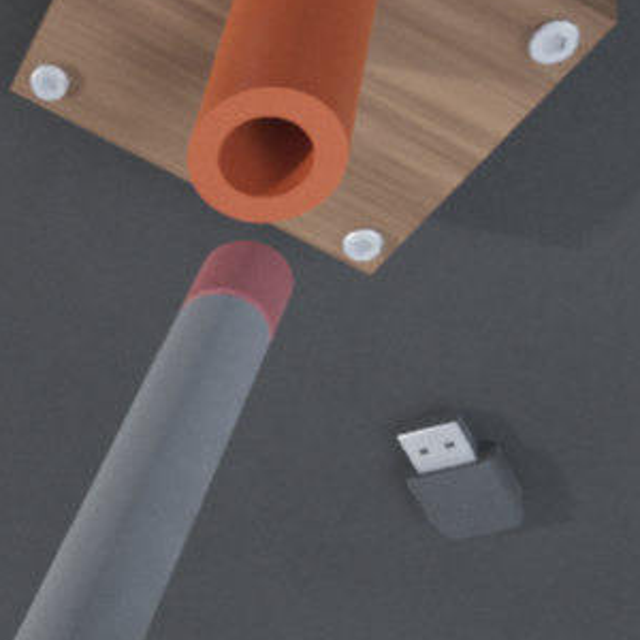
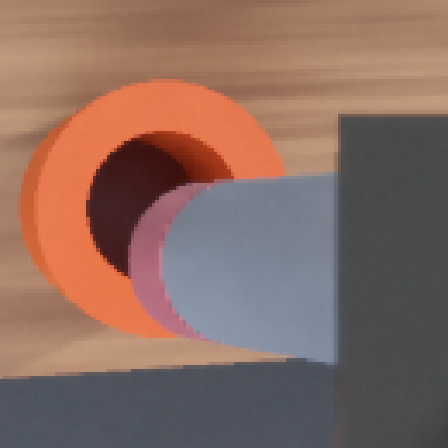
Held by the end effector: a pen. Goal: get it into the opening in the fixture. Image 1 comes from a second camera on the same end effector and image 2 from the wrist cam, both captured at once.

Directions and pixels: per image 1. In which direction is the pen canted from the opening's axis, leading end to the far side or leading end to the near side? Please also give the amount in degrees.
3° to the far side

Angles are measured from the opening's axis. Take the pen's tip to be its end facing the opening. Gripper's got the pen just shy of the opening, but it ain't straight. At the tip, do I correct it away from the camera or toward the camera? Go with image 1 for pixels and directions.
Toward

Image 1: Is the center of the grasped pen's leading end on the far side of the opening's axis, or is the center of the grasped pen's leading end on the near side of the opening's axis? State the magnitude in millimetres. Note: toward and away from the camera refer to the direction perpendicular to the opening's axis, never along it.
3 mm to the near side

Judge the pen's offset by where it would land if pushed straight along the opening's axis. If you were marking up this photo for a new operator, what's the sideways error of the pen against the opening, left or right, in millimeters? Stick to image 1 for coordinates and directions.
Right, 1 mm

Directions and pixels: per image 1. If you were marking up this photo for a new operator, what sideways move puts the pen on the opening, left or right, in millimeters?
Left, 1 mm

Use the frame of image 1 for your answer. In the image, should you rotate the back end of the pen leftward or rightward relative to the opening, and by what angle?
Rightward, 7°

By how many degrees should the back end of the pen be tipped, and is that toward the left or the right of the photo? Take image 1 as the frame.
7°, toward the right.

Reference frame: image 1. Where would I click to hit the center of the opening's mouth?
(265, 158)

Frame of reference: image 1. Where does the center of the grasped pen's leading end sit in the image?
(248, 275)

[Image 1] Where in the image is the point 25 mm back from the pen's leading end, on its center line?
(186, 408)

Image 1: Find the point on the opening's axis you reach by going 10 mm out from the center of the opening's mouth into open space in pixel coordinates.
(254, 203)

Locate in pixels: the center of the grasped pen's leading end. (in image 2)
(201, 260)

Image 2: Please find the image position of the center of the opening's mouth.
(163, 208)

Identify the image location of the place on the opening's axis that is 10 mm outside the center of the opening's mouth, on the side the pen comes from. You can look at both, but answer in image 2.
(175, 209)

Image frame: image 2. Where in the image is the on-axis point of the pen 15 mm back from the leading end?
(255, 263)

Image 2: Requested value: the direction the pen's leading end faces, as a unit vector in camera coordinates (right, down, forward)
[-0.27, 0.13, 0.95]

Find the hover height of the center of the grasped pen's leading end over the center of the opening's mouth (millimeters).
28

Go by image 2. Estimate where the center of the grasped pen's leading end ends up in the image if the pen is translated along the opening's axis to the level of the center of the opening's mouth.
(165, 251)

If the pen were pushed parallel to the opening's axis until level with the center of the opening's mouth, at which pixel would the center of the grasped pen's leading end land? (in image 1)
(281, 138)
